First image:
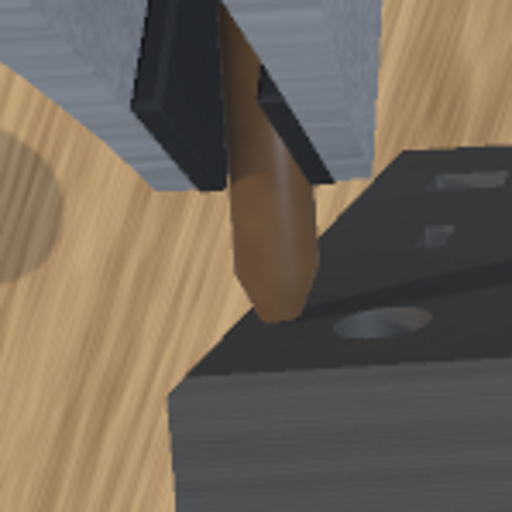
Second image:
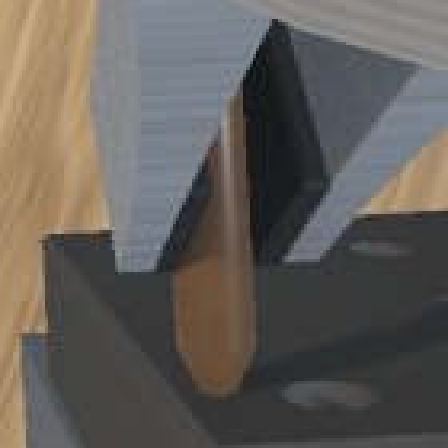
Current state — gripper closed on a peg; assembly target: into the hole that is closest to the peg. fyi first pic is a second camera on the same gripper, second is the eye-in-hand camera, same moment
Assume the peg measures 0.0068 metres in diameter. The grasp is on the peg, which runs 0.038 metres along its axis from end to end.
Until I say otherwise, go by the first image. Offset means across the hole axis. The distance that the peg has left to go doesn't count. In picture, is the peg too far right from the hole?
No
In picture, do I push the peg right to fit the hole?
Yes
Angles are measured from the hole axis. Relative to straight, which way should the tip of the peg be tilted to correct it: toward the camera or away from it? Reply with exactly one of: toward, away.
away
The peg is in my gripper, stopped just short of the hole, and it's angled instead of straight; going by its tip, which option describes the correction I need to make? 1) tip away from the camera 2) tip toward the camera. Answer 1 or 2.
1
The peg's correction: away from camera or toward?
Toward the camera.
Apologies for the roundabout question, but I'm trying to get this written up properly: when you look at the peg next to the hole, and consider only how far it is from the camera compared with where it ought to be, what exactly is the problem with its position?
It's too far from the camera
